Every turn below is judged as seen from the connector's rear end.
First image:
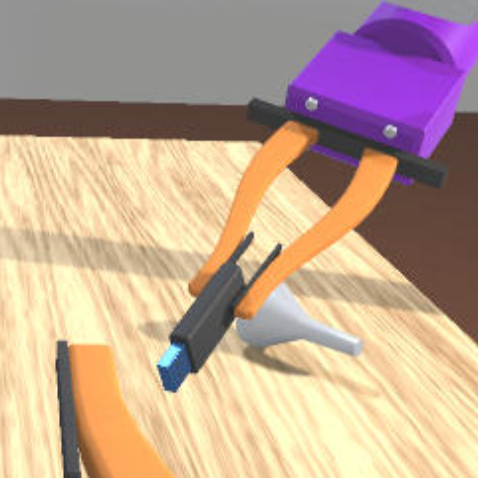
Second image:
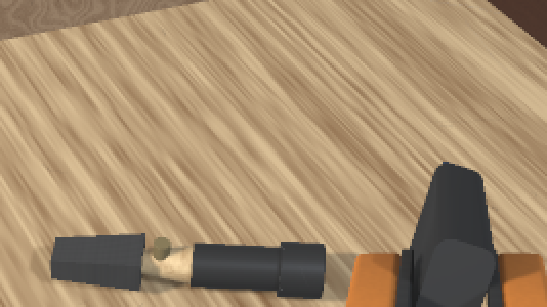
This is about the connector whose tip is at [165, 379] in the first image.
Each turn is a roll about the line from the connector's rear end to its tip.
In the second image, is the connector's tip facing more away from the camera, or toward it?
away

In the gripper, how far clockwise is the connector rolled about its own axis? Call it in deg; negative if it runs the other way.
17.7
